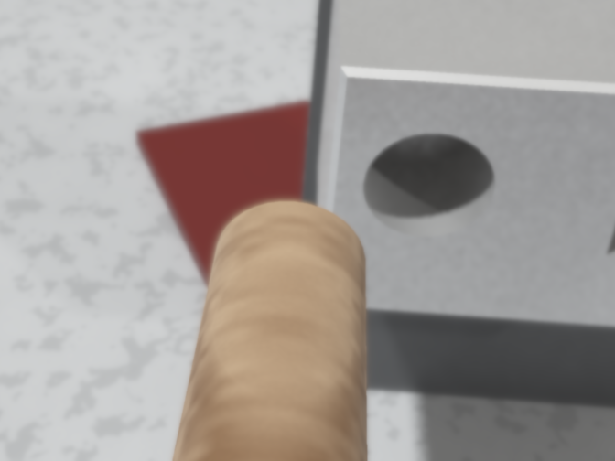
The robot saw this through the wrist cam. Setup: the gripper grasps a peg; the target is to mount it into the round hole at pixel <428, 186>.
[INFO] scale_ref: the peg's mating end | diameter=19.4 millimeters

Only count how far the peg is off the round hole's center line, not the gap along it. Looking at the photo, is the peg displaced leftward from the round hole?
Yes
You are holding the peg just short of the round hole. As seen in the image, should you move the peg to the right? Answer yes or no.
Yes
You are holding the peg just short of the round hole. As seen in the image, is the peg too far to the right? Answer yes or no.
No
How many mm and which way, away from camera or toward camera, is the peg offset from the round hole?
10.7 mm toward the camera.
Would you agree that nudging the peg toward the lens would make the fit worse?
Yes
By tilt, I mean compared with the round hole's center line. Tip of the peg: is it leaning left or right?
Right.
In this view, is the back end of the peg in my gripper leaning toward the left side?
Yes
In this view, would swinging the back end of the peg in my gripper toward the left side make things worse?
Yes
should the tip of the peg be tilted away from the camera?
no
